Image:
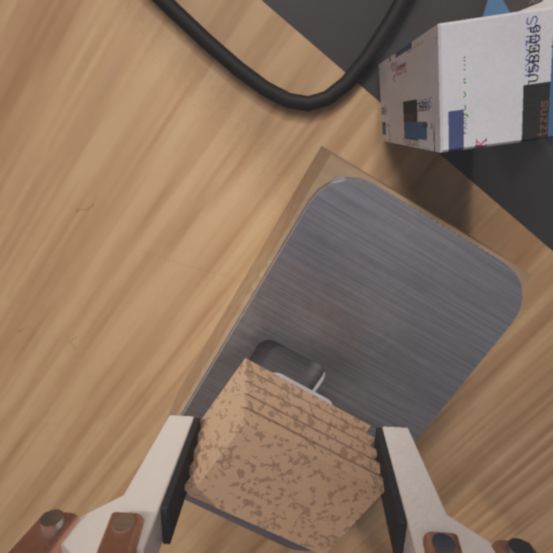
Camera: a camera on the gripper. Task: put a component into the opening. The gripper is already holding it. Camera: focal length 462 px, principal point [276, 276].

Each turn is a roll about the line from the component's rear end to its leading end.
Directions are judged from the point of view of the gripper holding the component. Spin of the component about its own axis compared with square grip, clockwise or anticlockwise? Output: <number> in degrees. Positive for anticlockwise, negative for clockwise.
-32
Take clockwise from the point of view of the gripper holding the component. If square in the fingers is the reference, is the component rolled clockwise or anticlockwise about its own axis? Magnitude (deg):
Clockwise, 32°
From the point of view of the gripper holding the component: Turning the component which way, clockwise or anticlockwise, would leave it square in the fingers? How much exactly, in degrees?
Anticlockwise, 32°
